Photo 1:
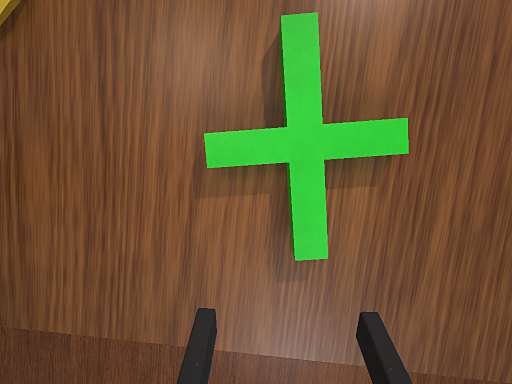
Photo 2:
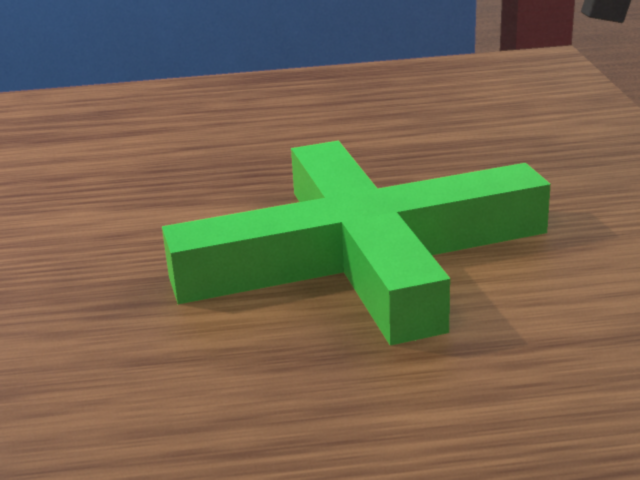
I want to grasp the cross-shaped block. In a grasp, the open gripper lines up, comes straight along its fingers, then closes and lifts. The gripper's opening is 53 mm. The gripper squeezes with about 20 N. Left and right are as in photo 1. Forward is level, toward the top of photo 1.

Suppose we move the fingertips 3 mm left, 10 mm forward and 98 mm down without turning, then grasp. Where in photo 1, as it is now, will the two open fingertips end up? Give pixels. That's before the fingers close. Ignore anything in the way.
[233, 229] and [307, 230]

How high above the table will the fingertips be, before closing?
4 mm

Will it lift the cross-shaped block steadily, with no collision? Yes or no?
No

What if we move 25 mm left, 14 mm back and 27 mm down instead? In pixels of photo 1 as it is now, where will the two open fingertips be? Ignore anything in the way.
[174, 315] and [284, 317]
